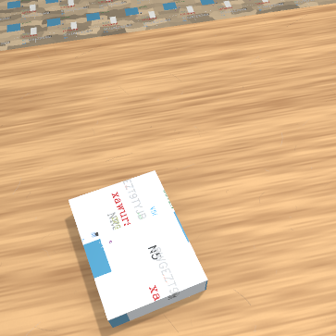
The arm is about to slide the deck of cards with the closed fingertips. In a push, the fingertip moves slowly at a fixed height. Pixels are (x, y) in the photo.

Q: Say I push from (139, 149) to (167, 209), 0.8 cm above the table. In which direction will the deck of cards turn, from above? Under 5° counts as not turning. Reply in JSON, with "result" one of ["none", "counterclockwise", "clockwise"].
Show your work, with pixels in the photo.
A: In the photo, it goes mostly down.
The center of mass is at (135, 243).
The push's line passes right of the center of mass.
Pushing down, right of the center of mass, turns it clockwise.
Answer: {"result": "clockwise"}
